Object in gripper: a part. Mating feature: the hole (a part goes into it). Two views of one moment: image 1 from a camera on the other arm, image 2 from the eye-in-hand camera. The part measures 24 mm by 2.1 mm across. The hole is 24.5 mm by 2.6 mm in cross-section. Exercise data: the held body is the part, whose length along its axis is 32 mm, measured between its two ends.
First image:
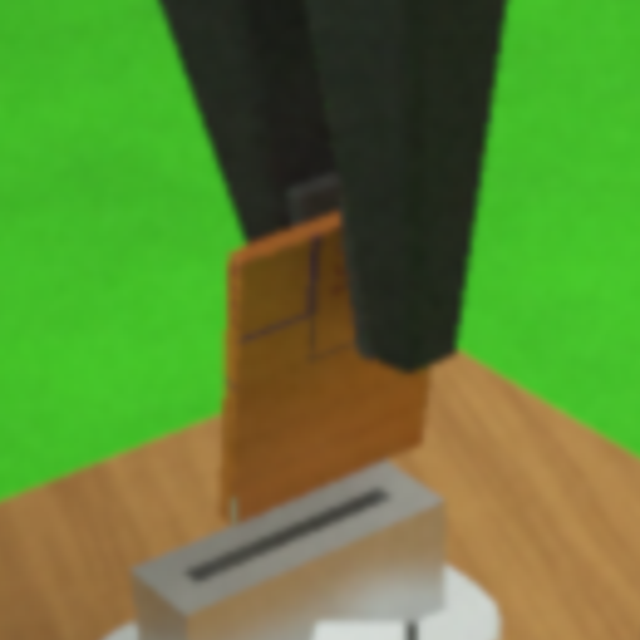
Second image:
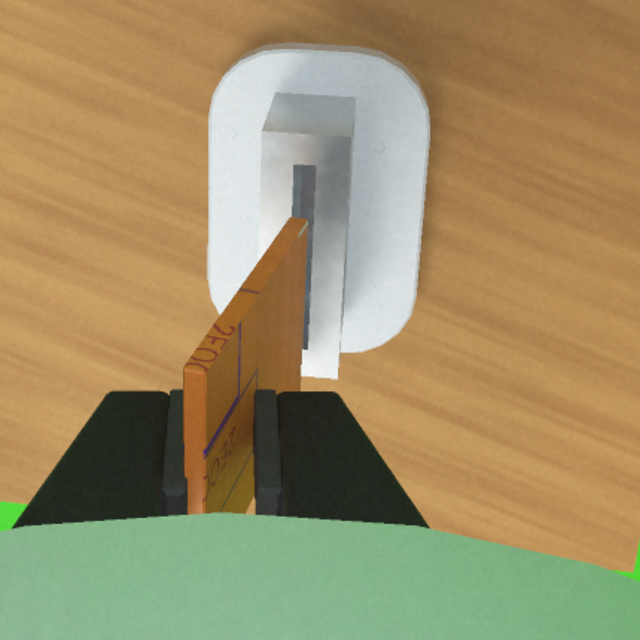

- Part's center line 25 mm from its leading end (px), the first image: (339, 279)
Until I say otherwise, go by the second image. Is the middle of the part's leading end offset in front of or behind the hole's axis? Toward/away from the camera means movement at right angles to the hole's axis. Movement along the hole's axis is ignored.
Behind
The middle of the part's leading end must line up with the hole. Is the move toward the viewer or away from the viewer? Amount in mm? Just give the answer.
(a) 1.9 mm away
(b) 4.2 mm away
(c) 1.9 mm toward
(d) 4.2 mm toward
d
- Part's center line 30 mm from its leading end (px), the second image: (202, 473)
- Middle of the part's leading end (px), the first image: (322, 481)
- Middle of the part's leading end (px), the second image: (295, 311)
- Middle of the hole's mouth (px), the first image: (290, 534)
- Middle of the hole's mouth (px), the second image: (301, 260)
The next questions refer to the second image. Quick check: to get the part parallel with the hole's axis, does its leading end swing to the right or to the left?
Left
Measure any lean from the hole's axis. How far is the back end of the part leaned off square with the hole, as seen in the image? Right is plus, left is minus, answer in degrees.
-11°
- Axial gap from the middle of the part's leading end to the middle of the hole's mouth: 4.7 mm
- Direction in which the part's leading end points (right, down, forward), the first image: [-0.08, 0.70, 0.71]
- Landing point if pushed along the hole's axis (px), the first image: (324, 519)
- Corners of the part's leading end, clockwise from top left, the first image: (218, 517), (410, 434), (422, 446), (230, 529)
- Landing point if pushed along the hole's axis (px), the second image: (299, 291)
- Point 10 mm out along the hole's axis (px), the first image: (285, 449)
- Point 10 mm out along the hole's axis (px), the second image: (292, 303)
